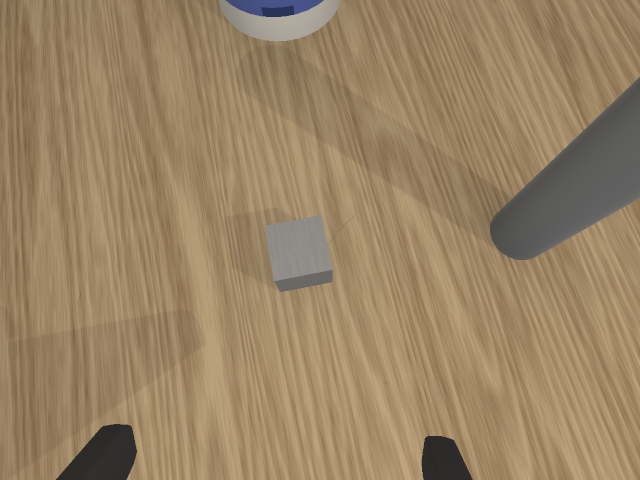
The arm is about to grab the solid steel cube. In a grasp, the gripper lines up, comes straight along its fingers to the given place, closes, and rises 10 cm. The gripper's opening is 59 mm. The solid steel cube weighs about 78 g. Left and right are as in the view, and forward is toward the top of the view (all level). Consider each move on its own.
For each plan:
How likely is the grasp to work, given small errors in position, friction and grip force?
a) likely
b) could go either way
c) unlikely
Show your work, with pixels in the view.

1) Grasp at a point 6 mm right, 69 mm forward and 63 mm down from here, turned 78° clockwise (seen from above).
Open fingertips: [304, 161] and [330, 301]
Their height above the table: 13 mm
Way in: clear.
The fingers overlap it by 16 mm from their tips.
Width at the pads: 21 mm
Once gripped, the pads press on it head-on.
Weight: about 78 g
Center of mass: [299, 255]
The pads can hold that.
Answer: a

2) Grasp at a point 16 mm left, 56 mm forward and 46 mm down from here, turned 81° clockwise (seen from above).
Open fingertips: [246, 170] and [258, 331]
Their height above the table: 29 mm
Way in: clear.
Between the pads: nothing. They close 9 mm short of it.
Answer: c

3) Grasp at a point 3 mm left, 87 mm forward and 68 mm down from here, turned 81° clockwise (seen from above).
Open fingertips: [288, 130] and [302, 259]
Their height above the table: 8 mm
Way in: a finger hits the solid steel cube at [269, 252].
Answer: c
